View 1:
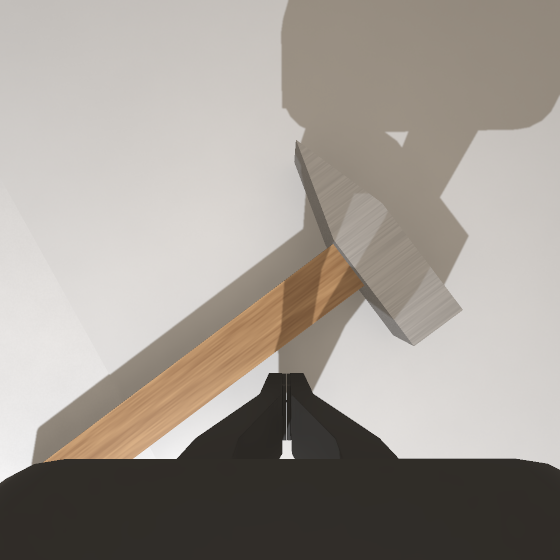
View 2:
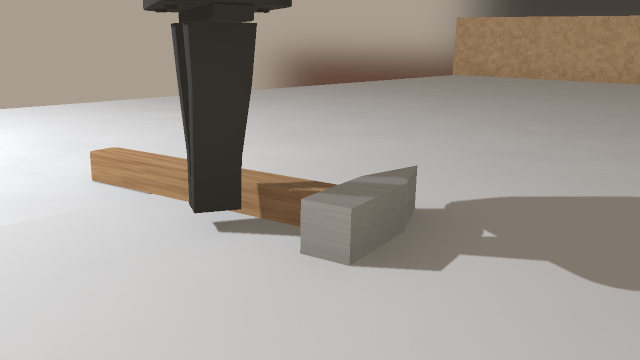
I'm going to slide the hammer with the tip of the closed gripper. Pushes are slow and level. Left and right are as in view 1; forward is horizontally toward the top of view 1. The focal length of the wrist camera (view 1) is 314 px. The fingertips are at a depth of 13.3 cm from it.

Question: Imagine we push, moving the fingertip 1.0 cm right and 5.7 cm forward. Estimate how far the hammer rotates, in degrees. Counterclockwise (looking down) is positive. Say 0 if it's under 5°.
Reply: -44
